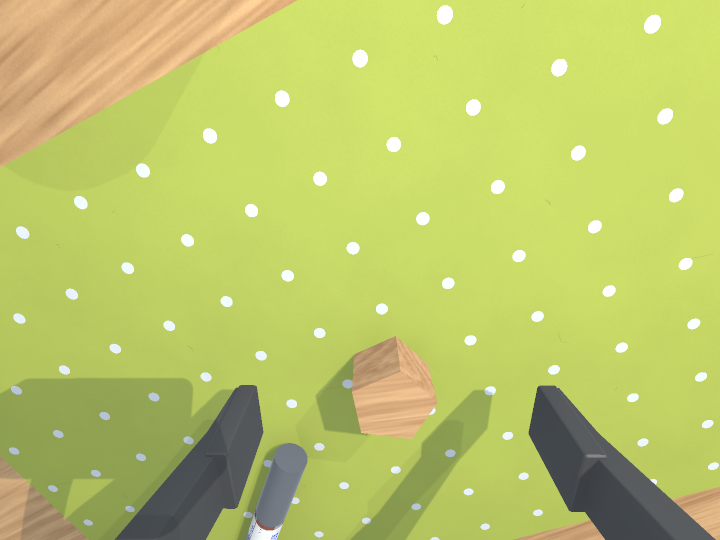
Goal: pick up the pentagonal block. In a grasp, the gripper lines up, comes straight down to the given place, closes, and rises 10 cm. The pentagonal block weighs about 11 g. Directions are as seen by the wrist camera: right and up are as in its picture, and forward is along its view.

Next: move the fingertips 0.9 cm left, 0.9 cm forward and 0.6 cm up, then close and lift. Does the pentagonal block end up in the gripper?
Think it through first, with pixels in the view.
Open fingertips: (246, 387) and (500, 388)
Their height above the table: 1.3 cm
Way in: clear.
The fingers overlap it by 1.2 cm from their tips.
Width at the pads: 3.3 cm
Once gripped, the pads press on it head-on.
Weight: about 11 g
Center of mass: (390, 387), 0.1 cm horizontally from the middle of where it's gripped
The pads can hold that.
Answer: Yes

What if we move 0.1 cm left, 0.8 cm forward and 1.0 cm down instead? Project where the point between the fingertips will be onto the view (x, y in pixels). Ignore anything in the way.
(390, 427)

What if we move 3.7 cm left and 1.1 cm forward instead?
(306, 399)

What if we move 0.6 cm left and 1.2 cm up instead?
(380, 378)
